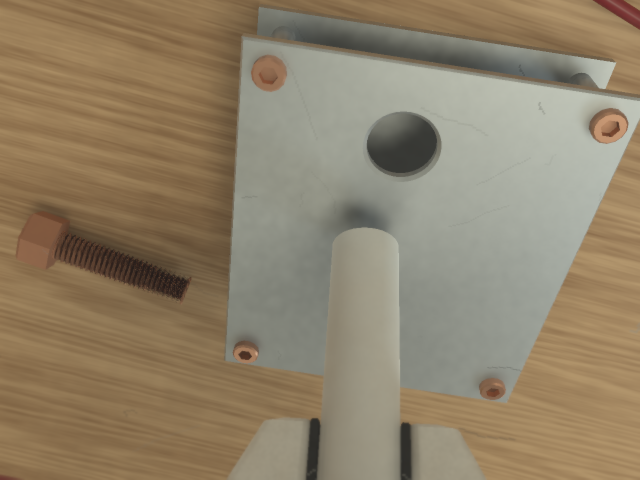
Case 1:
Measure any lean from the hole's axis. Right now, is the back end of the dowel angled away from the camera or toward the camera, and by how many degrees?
Away from the camera, 19 degrees
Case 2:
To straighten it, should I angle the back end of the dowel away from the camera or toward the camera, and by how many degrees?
Toward the camera, 19 degrees
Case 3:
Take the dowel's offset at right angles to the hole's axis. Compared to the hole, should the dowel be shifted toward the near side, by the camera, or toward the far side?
Toward the near side, 19 mm.
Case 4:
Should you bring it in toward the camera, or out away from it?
In toward the camera
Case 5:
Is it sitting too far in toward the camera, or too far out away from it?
Too far out away from it
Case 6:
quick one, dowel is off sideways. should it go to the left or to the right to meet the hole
to the right
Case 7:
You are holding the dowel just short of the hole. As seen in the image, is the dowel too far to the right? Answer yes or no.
No
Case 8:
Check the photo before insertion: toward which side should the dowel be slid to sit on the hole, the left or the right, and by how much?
The right, 7 mm
